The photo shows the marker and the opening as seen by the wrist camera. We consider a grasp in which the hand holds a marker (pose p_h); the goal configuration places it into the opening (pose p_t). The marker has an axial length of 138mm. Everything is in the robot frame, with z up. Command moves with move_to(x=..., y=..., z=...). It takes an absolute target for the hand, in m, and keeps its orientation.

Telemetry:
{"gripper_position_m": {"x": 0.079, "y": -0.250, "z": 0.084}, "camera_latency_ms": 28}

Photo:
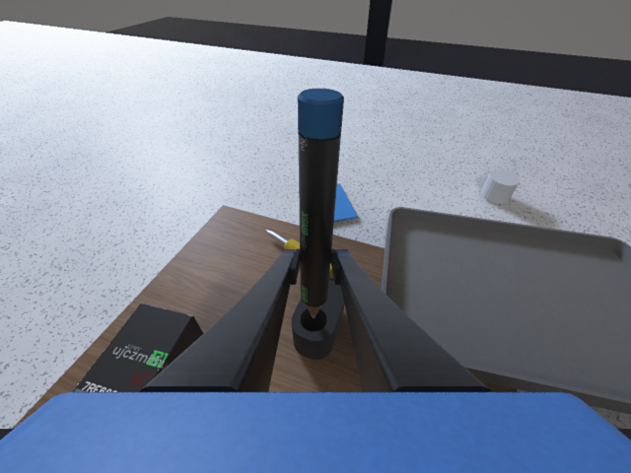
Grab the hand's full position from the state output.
{"x": 0.079, "y": -0.250, "z": 0.084}
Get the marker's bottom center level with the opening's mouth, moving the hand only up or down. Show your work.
Now at {"x": 0.079, "y": -0.250, "z": 0.084}
Move by {"x": 0.000, "y": 0.000, "z": -0.001}
x: 0.079 + 0.000 = 0.079
y: -0.250 + 0.000 = -0.250
z: 0.084 - 0.001 = 0.083
=> move_to(x=0.079, y=-0.250, z=0.083)
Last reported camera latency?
28 ms
